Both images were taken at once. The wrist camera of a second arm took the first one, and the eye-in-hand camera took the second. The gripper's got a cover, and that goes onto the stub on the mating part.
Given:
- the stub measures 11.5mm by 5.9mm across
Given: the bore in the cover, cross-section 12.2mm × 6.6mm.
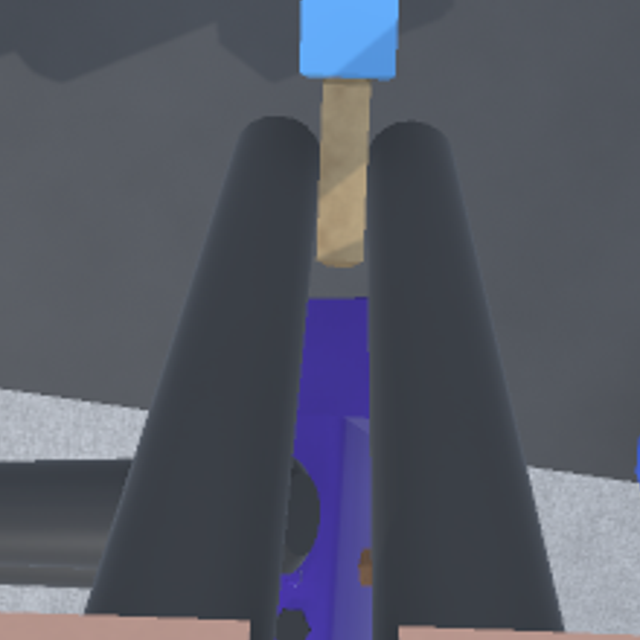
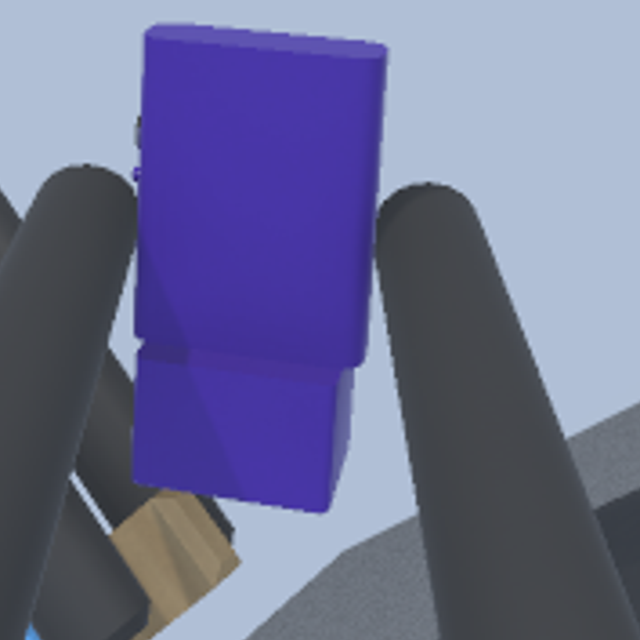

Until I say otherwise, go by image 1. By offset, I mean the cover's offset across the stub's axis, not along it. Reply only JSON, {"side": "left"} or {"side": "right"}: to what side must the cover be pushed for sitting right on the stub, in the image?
{"side": "left"}
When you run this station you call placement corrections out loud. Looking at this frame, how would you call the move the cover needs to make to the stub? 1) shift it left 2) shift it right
1
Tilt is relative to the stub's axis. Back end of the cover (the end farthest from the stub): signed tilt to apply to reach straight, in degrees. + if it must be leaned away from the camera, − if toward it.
40.6°
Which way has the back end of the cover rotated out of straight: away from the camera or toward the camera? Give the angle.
Toward the camera, 40.6°
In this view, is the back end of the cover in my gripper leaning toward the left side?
Yes
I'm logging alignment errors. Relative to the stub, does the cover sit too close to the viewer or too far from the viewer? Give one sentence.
It sits too close to the viewer.
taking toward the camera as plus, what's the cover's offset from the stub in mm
+2 mm
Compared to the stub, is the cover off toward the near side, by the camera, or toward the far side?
Toward the near side, 2 mm.
